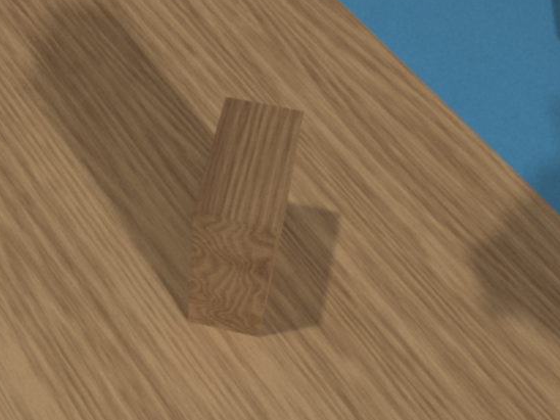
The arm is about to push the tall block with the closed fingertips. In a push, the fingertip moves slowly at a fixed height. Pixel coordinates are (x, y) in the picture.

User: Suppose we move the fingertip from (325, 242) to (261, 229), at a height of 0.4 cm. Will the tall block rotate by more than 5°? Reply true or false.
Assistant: true
